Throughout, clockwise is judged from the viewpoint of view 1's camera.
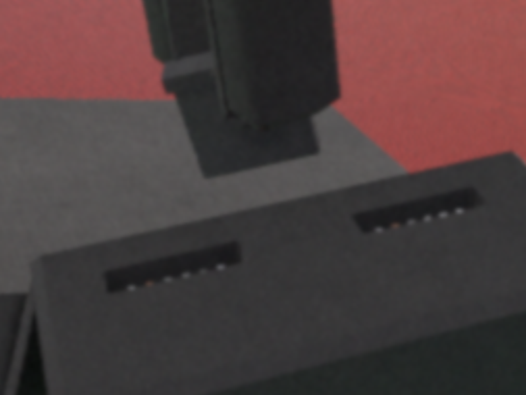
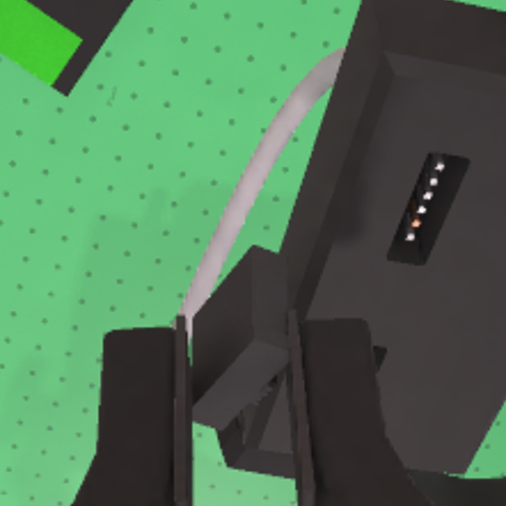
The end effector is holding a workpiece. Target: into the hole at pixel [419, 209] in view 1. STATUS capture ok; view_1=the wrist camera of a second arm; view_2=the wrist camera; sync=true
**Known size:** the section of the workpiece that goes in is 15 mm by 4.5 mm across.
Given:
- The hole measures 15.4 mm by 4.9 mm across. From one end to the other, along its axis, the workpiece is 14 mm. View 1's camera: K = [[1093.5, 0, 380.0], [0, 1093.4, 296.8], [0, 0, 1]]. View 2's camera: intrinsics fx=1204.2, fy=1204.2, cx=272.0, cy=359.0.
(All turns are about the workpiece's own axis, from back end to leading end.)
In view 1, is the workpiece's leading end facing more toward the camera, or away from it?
Away
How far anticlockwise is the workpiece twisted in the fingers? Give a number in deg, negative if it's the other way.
-30.4
